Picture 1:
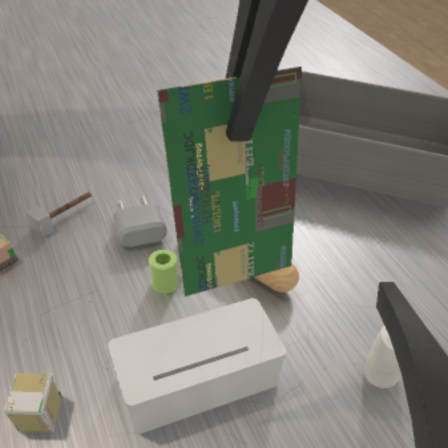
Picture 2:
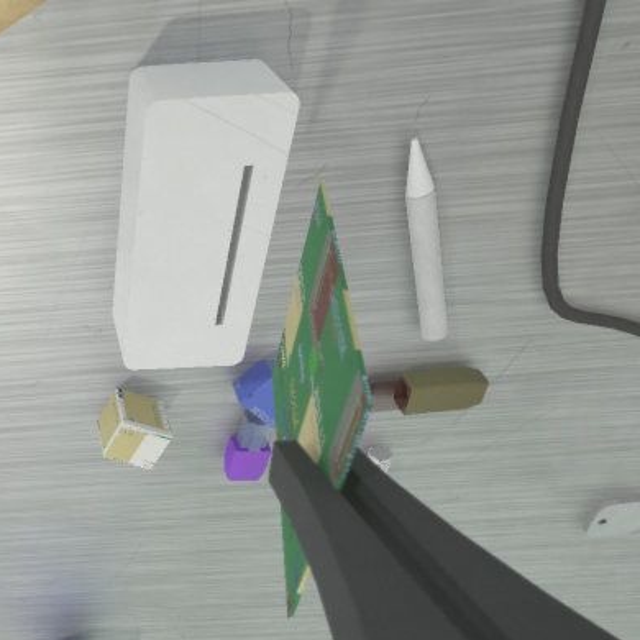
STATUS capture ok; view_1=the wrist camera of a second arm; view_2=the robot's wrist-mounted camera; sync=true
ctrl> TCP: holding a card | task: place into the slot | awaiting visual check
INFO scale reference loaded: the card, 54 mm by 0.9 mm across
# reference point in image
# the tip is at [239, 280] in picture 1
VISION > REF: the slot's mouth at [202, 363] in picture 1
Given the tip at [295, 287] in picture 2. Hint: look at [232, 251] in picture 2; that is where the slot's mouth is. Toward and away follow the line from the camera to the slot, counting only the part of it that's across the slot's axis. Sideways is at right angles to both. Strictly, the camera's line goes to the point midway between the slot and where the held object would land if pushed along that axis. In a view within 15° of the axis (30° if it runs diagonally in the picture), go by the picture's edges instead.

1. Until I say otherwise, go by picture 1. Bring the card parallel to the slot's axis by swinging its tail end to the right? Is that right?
yes
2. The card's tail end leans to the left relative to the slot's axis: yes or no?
yes
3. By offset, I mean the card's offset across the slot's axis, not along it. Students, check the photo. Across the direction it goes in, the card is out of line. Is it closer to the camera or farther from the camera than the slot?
Farther
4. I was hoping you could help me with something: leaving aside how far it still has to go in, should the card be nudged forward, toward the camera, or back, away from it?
forward
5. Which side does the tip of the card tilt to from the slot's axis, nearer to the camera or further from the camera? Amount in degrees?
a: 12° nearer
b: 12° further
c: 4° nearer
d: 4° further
a
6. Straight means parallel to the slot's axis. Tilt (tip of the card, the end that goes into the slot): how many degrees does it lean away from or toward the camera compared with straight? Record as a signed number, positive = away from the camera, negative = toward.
-12°
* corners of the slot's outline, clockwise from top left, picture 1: [152, 376], [247, 346], [249, 350], [154, 380]
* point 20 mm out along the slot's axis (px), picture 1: [202, 342]
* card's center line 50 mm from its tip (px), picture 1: [235, 177]
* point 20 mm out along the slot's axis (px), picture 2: [248, 280]
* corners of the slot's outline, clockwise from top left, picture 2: [244, 165], [253, 165], [222, 325], [214, 325]
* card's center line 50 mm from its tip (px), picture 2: [309, 404]
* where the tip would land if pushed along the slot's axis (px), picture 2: [239, 195]
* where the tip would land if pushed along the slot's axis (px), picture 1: [232, 351]
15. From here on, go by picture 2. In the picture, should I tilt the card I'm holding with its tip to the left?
Yes
